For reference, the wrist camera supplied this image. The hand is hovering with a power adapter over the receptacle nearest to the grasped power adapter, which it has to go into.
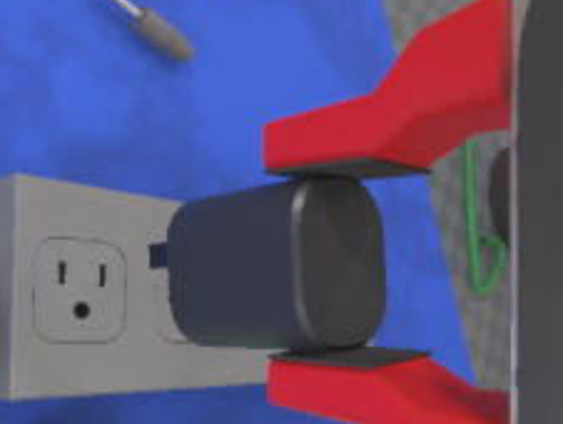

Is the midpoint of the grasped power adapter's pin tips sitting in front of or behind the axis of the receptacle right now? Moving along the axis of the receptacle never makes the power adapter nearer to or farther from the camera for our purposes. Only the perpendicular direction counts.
behind

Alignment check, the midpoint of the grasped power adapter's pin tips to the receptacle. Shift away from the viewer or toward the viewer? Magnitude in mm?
2.3 mm toward

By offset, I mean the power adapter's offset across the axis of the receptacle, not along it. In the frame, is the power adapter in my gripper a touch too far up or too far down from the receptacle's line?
up

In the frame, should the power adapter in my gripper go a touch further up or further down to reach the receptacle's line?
down

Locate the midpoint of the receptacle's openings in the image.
[82, 291]

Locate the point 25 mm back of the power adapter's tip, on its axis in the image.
[233, 271]

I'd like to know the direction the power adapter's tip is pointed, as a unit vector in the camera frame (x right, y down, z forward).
[-0.76, 0.02, 0.65]

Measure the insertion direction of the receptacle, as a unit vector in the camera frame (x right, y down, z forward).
[-0.76, 0.02, 0.65]

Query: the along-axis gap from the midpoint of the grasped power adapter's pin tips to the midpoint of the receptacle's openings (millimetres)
44.9

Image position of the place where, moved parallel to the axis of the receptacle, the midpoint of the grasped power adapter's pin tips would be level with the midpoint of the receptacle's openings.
[88, 283]

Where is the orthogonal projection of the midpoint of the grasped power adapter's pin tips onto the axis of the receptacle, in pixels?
[166, 285]

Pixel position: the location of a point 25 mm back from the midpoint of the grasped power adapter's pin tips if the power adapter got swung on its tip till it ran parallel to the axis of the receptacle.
[234, 271]
